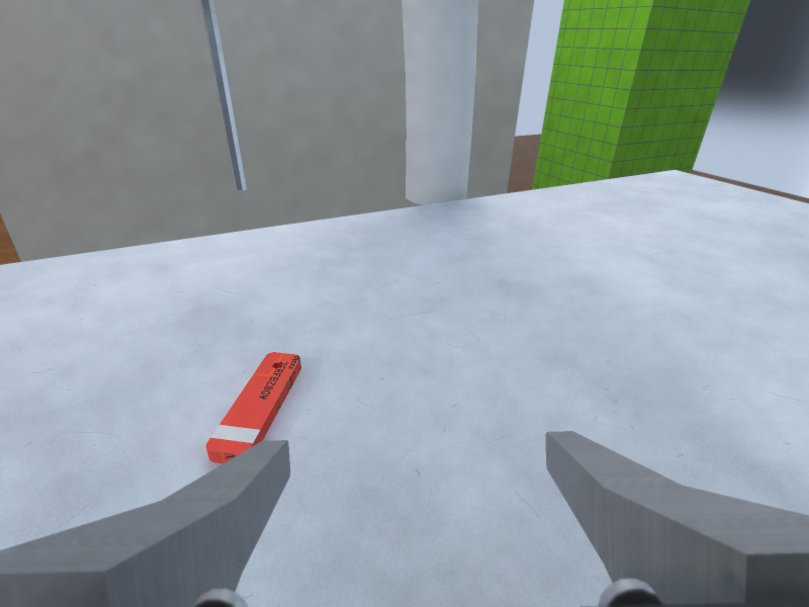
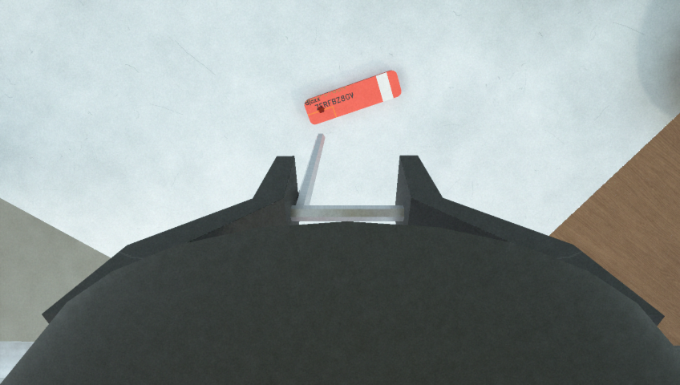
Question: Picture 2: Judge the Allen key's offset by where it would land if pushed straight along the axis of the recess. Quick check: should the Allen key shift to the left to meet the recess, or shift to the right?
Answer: It should shift to the left.
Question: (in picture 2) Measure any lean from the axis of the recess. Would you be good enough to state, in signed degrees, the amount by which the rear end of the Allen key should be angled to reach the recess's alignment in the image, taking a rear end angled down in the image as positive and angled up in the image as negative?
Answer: -2°
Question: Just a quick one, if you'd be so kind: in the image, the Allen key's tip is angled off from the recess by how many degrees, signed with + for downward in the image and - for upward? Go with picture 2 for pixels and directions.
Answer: -2°
